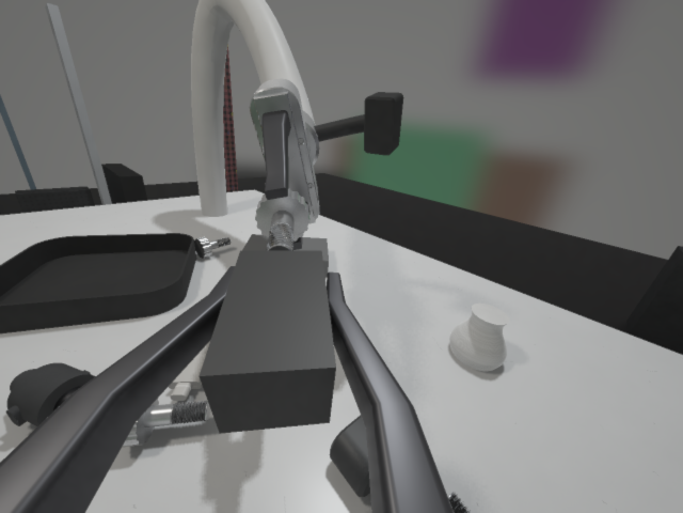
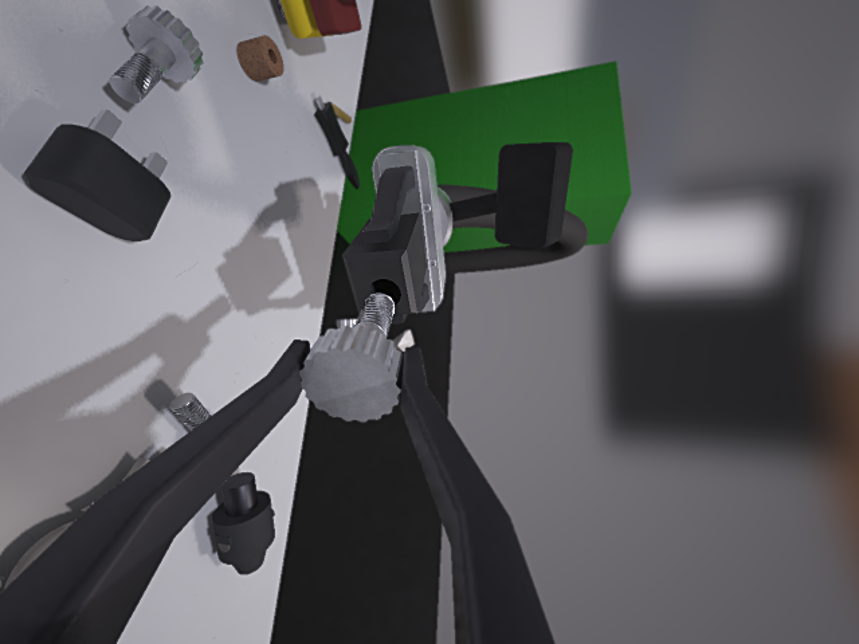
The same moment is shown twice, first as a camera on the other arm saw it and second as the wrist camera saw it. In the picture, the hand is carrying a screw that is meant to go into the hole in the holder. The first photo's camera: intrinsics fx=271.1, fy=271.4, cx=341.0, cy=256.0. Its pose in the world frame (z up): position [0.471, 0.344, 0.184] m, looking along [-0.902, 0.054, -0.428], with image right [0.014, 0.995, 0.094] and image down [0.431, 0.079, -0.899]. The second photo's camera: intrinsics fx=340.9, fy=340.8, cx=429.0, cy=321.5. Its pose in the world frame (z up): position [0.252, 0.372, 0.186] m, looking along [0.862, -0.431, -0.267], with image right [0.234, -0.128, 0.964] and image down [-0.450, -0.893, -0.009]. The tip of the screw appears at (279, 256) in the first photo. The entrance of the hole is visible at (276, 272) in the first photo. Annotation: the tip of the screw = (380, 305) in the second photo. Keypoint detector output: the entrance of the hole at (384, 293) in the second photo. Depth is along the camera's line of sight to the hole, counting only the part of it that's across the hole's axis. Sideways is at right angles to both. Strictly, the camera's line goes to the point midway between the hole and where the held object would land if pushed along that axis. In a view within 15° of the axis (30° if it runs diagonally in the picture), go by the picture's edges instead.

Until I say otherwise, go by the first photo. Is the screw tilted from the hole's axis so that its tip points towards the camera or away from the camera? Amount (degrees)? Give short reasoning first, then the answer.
Tip at (279, 256)
30 mm back along its center line: (282, 224)
If it were straight, that would be at (283, 224)
The difference has a component of 0.0 px towards the camera
At about 1.71 px/mm, that's 0.0 / 1.71 = 0.0 mm
Its back end leans asin(0.0 / 30) = 0° that way
So: 0°
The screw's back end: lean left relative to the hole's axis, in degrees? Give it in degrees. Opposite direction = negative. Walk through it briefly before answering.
Tip at (279, 256)
30 mm back along its center line: (282, 224)
If it were straight, that would be at (283, 224)
The difference has a component of 0.5 px left
At about 1.96 px/mm, that's 0.5 / 1.96 = 0.3 mm
Its back end leans asin(0.3 / 30) = 1° that way, so its tip points right
So: 1
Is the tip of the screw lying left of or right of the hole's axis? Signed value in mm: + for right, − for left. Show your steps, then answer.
Tip at (279, 256), hole at (276, 272)
Gap along the axis ≈ 10.7 mm
Pushed straight in, it lands at (278, 271)
Its miss has a component of 1.6 px right
Scale that way ≈ 2.57 px/mm
Offset = 1.6 / 2.57 = 0.6 mm
So: 0.6
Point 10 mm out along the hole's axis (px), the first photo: (277, 257)
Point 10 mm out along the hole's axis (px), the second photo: (380, 305)
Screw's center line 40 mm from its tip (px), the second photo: (353, 376)
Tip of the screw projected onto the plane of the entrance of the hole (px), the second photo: (385, 292)
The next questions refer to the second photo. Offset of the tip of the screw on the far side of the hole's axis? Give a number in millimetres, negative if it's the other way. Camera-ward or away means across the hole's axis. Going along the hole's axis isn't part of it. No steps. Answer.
-0.7
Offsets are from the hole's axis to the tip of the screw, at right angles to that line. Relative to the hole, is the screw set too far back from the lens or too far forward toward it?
Too far forward toward the lens, 0.7 mm.
